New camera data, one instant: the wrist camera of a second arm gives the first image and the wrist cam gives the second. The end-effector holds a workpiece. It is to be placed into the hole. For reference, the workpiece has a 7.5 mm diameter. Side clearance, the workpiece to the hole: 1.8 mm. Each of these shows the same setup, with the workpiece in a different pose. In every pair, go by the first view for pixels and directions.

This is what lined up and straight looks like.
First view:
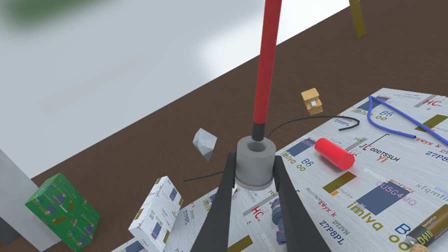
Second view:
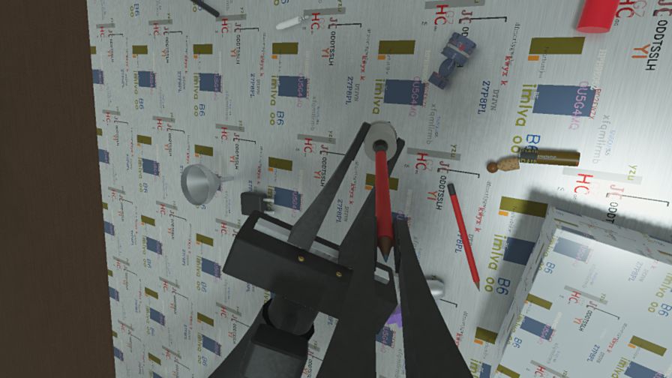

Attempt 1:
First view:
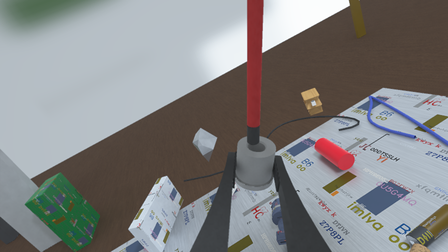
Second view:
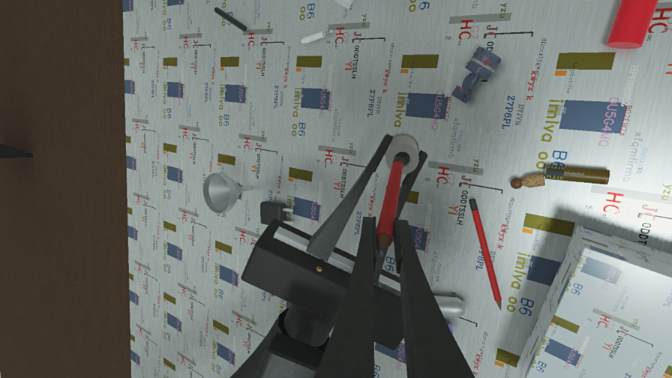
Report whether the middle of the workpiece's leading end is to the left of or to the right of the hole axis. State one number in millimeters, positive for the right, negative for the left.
-2
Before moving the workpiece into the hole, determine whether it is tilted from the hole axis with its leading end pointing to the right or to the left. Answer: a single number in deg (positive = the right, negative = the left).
+4
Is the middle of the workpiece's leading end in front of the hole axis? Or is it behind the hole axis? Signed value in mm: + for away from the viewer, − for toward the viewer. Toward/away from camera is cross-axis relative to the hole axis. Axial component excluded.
-2
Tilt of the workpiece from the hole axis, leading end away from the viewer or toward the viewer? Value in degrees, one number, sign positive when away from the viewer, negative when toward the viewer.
0
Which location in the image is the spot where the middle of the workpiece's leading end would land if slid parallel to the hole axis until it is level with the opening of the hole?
(252, 146)
